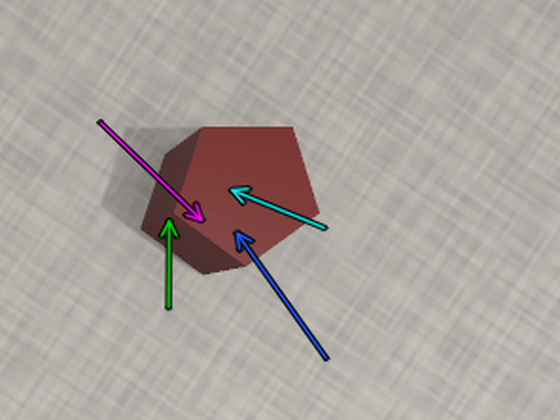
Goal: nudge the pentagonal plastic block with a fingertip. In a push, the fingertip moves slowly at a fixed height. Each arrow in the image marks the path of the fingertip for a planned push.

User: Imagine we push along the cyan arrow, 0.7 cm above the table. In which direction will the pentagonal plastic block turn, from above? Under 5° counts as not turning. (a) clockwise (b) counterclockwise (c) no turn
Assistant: b
